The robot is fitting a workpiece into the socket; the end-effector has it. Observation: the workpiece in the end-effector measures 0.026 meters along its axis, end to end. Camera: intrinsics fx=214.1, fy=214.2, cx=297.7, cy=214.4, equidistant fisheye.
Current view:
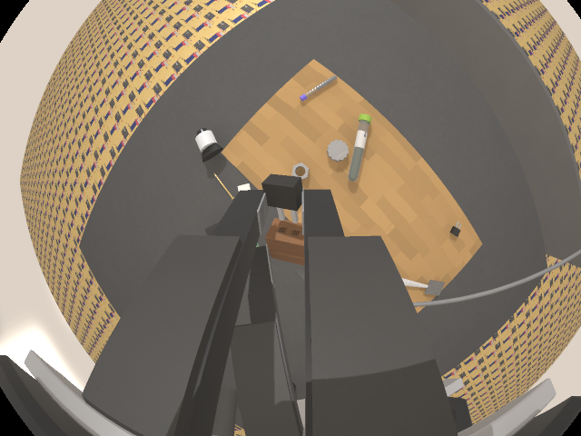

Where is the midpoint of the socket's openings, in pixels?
(288, 230)
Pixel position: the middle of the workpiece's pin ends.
(288, 220)
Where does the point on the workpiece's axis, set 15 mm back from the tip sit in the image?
(284, 198)
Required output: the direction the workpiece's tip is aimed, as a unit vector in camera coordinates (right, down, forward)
[0.12, 0.76, 0.64]
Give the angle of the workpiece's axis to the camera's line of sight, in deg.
49°
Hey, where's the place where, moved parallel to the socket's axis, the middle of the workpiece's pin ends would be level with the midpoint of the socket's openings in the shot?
(289, 228)
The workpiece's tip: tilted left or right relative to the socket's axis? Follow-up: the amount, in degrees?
right, 3°
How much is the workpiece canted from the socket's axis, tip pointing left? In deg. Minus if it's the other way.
-3
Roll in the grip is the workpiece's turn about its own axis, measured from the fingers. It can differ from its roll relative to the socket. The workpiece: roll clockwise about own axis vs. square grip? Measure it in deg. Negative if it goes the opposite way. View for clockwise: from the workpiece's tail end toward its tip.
22
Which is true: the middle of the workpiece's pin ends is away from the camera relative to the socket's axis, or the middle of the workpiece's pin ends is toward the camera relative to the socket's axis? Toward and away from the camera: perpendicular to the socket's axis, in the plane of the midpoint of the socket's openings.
away
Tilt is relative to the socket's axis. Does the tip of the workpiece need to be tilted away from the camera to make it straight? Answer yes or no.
yes
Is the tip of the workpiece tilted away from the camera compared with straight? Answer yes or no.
no
